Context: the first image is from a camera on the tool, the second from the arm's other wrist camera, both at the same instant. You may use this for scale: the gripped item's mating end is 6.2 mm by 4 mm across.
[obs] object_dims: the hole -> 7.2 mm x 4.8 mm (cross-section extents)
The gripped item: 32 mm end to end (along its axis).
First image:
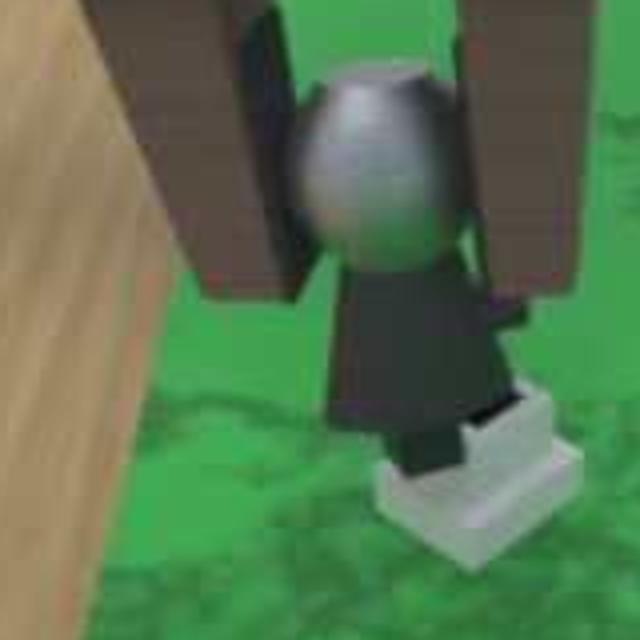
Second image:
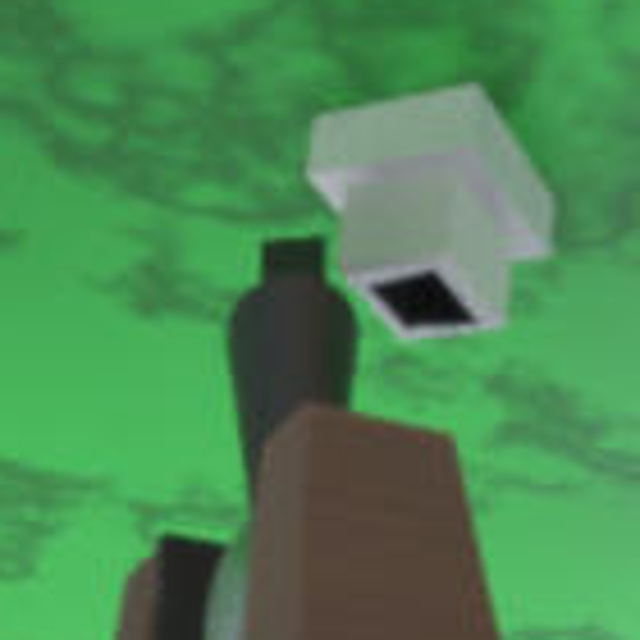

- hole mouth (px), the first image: [480, 400]
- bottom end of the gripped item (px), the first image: [429, 460]
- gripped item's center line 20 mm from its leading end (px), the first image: [396, 231]
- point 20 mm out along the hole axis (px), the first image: [481, 198]
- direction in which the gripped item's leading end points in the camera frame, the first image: [0.02, 0.85, 0.53]
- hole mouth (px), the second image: [421, 302]
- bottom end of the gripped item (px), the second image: [292, 261]
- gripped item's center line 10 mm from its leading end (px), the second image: [292, 401]
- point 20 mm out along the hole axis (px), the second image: [391, 585]
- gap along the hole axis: 2.0 mm
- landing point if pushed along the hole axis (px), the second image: [296, 234]
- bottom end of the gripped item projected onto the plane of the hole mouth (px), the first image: [429, 479]

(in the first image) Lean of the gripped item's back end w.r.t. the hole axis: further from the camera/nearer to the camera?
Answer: further

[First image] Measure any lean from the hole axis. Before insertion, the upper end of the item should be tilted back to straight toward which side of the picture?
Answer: Right

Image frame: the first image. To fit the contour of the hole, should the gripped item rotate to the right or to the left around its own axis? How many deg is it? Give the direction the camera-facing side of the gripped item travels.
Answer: right, 29.4 degrees

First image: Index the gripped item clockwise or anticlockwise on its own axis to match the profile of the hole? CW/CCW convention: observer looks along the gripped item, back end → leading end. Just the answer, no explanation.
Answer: anticlockwise

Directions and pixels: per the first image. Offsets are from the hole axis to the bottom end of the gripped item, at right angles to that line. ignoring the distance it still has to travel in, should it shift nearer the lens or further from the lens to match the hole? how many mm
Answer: further from the lens, 10.2 mm
